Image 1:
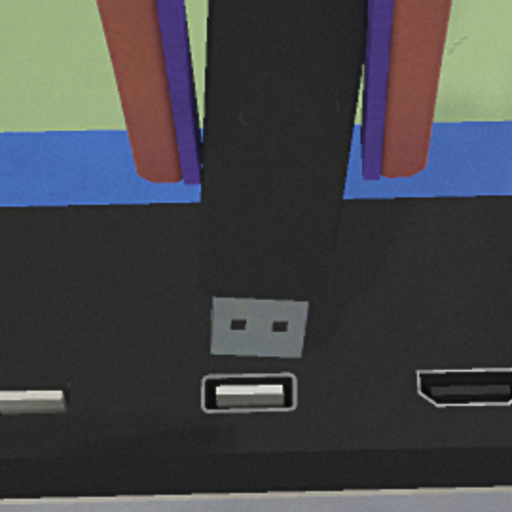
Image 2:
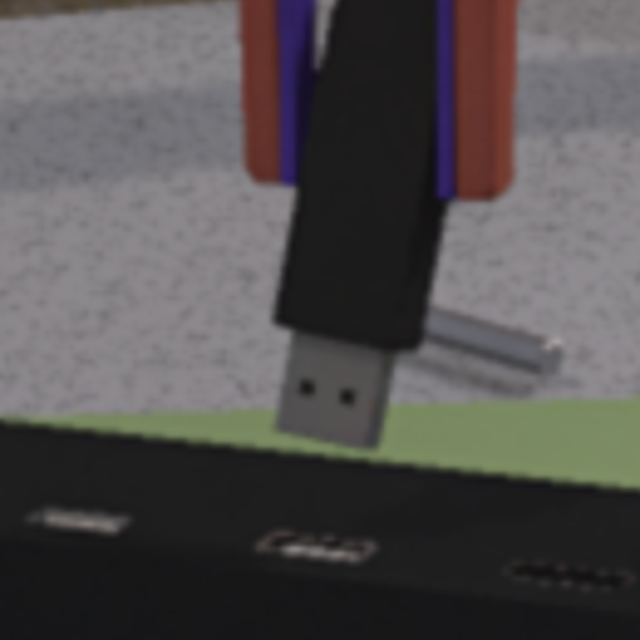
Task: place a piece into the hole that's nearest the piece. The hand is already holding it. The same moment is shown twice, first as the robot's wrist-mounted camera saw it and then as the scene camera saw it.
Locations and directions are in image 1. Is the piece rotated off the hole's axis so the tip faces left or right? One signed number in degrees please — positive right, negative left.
-7.7
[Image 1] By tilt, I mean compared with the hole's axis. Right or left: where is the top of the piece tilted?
right
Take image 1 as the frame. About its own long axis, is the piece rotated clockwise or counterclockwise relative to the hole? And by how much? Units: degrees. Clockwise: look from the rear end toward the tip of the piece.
0.0°
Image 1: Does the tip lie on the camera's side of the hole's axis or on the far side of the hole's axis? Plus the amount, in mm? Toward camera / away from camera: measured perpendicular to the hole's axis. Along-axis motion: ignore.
0 mm
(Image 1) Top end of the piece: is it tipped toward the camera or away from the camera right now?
away
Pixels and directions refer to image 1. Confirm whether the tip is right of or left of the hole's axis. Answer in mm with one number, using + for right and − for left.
2
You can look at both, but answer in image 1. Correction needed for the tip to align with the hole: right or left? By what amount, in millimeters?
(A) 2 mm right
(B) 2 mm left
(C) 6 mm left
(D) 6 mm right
B
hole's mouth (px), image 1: [249, 392]
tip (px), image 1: [256, 345]
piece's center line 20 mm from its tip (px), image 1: [267, 224]
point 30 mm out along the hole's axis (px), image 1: [236, 279]
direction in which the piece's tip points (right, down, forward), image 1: [-0.10, 0.66, 0.75]
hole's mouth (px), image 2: [316, 547]
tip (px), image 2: [325, 440]
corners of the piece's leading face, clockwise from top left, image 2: [272, 430], [287, 430], [379, 451], [364, 451]
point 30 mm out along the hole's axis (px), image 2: [307, 301]
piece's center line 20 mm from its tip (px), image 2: [358, 271]
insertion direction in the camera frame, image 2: [0.04, 0.92, 0.39]
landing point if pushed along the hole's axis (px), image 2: [329, 547]
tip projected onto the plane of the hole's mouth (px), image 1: [260, 390]
